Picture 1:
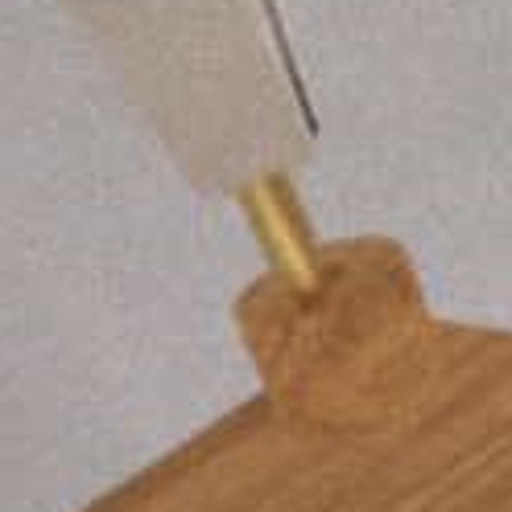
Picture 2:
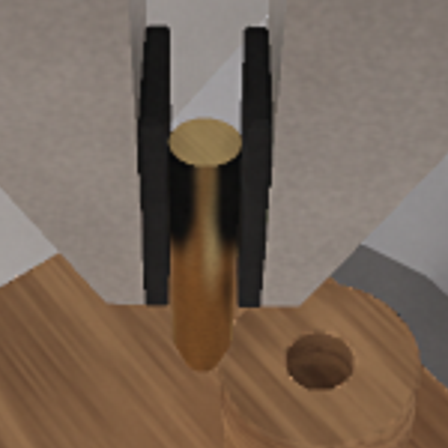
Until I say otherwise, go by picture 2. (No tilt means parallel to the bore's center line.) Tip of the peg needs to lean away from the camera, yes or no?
Yes
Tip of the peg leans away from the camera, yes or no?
No
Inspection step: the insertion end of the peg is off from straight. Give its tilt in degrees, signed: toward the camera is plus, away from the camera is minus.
2°
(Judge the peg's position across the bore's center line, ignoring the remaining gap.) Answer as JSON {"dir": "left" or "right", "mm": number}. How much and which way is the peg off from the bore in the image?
{"dir": "left", "mm": 13}
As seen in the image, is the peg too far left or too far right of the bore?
Too far left
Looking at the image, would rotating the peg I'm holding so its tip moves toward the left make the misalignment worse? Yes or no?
Yes
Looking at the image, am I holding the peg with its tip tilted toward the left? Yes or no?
Yes
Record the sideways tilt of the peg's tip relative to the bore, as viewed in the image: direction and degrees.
Left, 4°
